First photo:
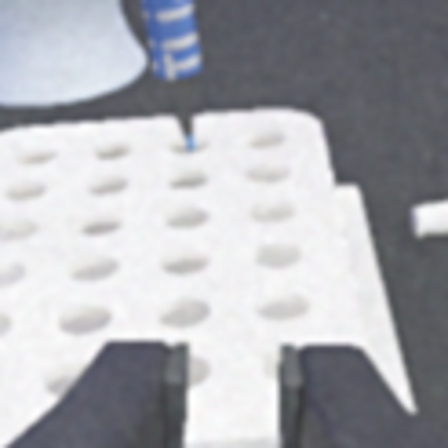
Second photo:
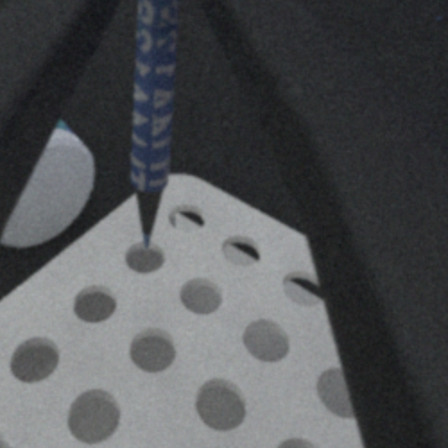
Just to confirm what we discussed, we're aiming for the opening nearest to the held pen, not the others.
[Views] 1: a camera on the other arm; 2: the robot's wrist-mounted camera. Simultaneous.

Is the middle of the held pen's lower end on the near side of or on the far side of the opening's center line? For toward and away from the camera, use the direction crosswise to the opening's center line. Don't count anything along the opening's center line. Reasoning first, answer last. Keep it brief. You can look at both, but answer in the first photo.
The first photo: leading end at [191, 154], opening at [183, 312]
The second photo: leading end at [146, 247], opening at [153, 349]
Let g be the gap along the axis, d the offset away from the first photo's camera, and s the offset to the right in the first photo
s ≈ 5.5 mm
In the first photo it looks 33.1 mm out along the axis: 0.84 g + 0.55 d - 0.01 s = 33.1
In the second photo it looks 21.2 mm out along the axis: 0.65 g - 0.44 d - 0.62 s = 21.2
Solving: g = 38.7 mm, d = 1.2 mm
=> Far side

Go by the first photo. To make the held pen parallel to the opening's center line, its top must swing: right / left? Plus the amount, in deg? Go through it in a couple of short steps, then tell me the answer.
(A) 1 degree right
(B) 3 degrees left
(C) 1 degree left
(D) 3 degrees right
Leading end at [191, 154]
30 mm back along its center line: [169, 17]
If it were straight, that would be at [177, 16]
The difference has a component of 8.6 px left
At about 5.07 px/mm, that's 8.6 / 5.07 = 1.7 mm
Its top leans asin(1.7 / 30) = 3° that way, so its leading end points right
=> D

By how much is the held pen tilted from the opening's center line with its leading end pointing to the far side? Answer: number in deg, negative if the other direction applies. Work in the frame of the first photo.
0
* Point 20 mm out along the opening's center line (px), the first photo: [174, 237]
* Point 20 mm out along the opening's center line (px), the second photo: [154, 290]
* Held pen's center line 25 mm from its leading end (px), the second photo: [150, 159]
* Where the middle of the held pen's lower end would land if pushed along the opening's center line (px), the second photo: [144, 367]
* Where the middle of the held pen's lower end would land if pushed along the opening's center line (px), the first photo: [206, 307]

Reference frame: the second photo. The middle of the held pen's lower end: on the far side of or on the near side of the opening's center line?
Near side

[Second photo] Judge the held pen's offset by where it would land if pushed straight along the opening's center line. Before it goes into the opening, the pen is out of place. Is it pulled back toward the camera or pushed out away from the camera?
Pulled back
